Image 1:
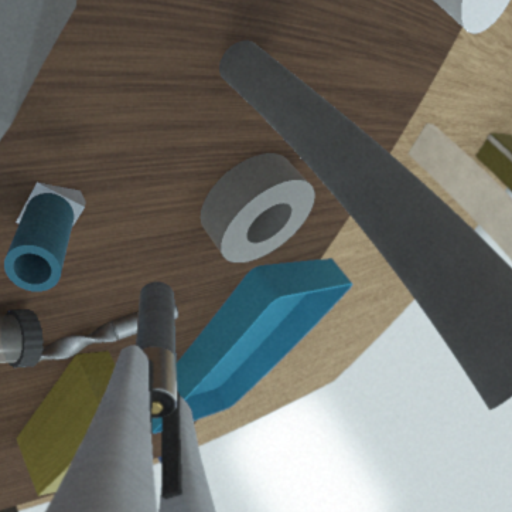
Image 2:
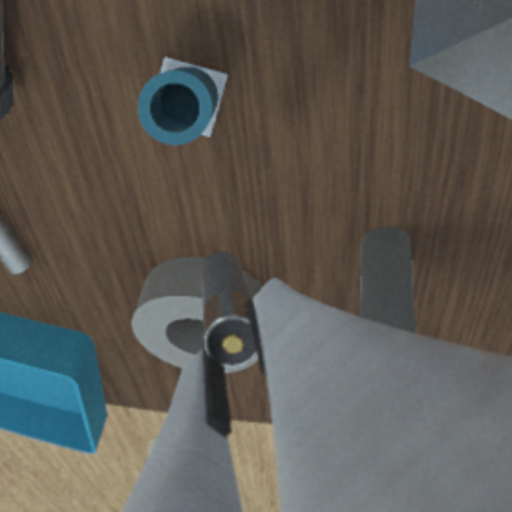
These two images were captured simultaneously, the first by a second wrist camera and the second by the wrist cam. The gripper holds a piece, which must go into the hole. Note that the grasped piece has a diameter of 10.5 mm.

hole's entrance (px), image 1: (32,269)
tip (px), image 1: (156,295)
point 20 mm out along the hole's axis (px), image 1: (20,309)
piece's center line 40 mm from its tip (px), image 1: (154,392)
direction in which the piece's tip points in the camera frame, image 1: [0.00, -0.46, 0.89]
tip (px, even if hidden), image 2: (221,271)
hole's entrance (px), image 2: (174,108)
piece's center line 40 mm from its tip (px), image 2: (231,334)
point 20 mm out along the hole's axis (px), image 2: (164,116)
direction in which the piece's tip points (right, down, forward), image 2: [0.00, -0.16, 0.99]
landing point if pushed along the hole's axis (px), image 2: (223,252)
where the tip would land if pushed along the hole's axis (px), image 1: (156,265)
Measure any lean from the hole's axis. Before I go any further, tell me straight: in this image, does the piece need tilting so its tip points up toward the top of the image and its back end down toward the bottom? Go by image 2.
Yes
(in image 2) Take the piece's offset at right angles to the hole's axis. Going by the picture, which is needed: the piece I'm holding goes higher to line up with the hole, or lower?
higher
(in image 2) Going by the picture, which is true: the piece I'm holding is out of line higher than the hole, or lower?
lower
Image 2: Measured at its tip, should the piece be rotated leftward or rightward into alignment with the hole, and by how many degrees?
Rightward, 5.3°
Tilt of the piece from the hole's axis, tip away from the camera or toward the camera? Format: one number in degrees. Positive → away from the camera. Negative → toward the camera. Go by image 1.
+5.6
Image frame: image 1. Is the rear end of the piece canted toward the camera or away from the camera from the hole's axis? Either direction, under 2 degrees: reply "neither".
toward
